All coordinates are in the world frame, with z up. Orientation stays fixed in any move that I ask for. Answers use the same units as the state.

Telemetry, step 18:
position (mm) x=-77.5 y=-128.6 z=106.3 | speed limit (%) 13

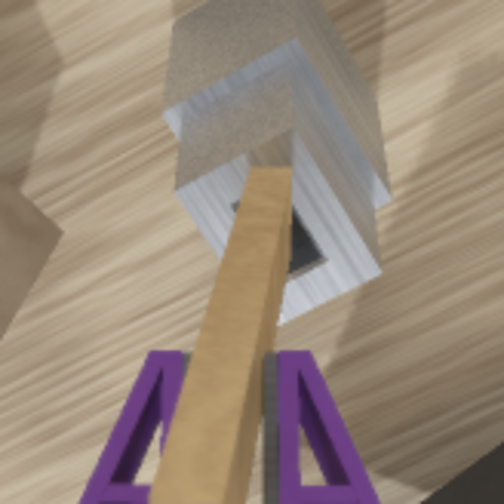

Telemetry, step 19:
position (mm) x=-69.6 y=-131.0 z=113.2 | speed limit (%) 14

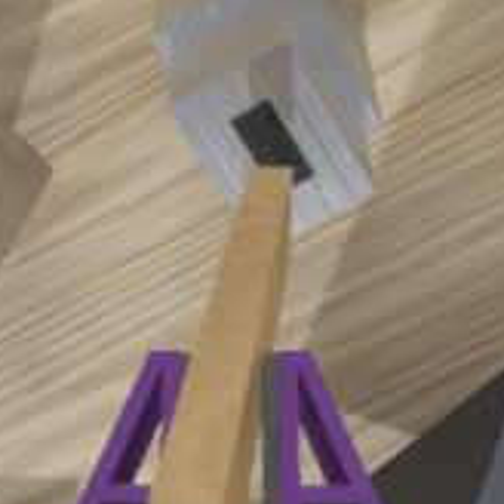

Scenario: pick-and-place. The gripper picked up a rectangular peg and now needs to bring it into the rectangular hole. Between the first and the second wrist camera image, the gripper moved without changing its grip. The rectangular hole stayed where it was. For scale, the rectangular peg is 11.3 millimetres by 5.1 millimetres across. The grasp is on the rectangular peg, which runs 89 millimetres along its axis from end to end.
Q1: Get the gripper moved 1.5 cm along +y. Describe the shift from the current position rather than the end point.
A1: x=0.0 y=15.0 z=0.0
